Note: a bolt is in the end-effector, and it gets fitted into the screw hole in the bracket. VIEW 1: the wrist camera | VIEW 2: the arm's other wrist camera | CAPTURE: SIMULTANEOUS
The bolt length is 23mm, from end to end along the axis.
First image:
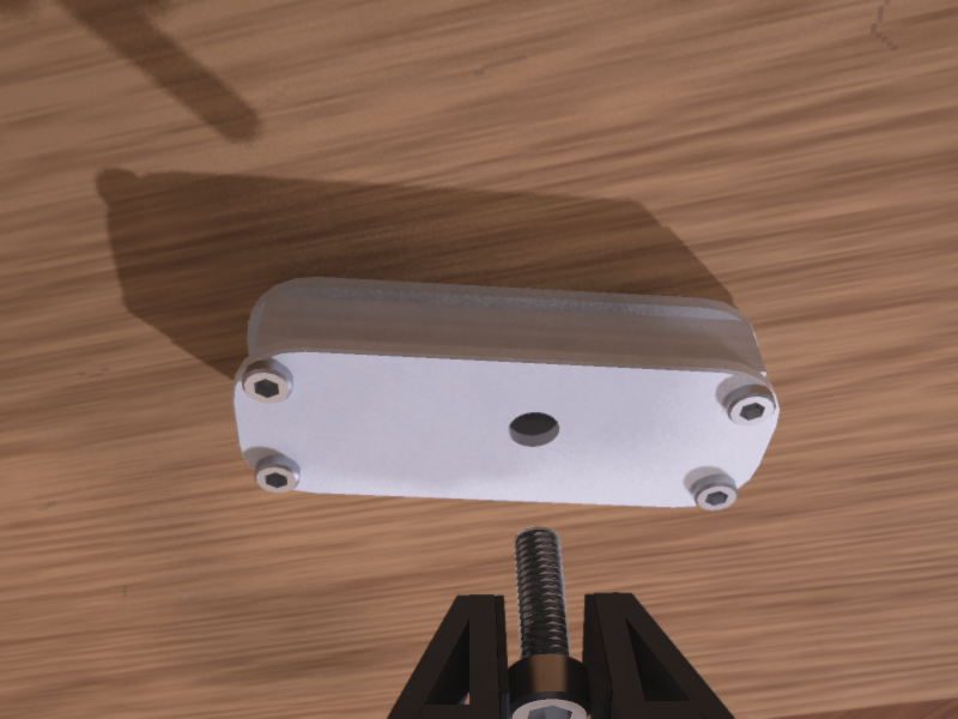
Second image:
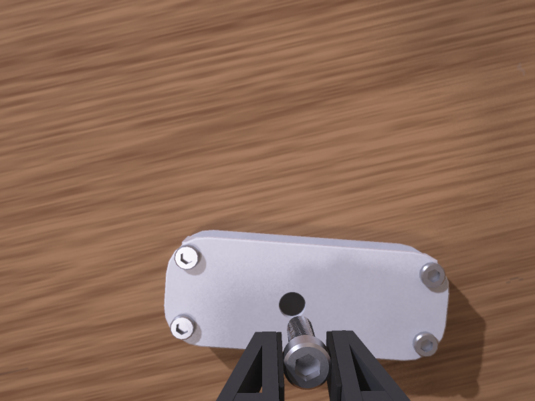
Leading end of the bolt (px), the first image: (536, 539)
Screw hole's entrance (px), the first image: (533, 429)
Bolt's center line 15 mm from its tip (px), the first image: (544, 646)
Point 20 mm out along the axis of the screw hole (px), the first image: (542, 547)
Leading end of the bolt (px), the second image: (299, 327)
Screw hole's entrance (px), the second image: (292, 305)
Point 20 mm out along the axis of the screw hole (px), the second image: (296, 329)
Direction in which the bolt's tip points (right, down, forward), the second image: [-0.01, -0.08, 1.00]
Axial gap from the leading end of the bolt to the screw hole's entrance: 18.8 mm
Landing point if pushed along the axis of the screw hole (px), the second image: (294, 305)
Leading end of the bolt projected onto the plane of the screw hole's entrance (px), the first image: (529, 429)

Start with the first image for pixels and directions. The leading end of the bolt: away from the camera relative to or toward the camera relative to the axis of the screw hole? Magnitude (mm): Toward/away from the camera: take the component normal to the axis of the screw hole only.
0.1 mm toward

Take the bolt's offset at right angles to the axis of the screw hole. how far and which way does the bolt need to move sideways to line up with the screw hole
0.6 mm right

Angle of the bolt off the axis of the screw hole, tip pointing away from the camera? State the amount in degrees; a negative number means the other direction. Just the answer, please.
0

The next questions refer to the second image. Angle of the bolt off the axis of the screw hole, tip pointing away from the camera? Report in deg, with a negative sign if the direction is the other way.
0
